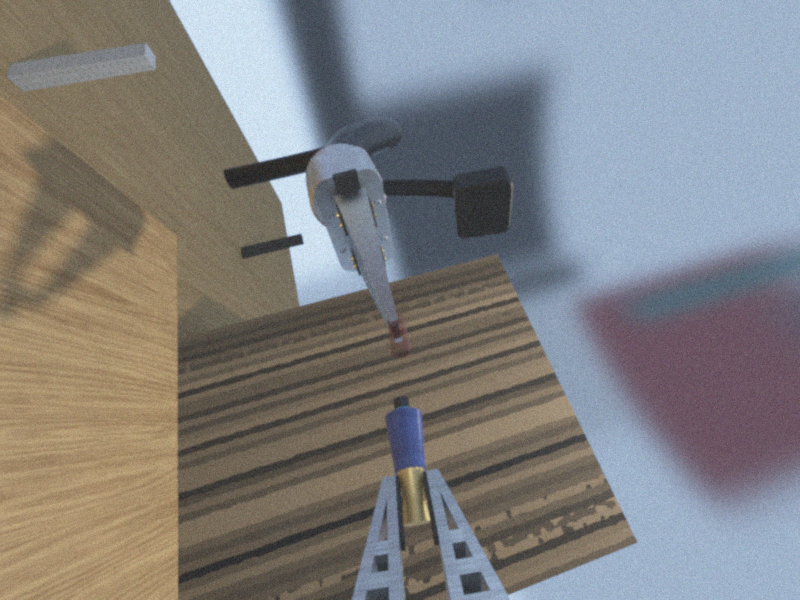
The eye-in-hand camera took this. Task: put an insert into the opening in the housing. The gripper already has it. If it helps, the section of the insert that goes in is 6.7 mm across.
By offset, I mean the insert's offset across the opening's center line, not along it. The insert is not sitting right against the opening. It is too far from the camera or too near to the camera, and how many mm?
Too near to the camera, by 7.1 mm.
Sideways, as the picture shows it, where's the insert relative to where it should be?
Too far left
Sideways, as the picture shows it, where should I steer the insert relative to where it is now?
Further right
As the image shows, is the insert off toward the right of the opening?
No
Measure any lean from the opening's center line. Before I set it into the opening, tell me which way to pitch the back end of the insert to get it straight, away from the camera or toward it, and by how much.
Toward the camera by 1.9°
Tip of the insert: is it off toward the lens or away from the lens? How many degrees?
Toward the lens, 1.9°
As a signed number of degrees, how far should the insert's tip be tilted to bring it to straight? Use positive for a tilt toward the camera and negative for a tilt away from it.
-1.9°
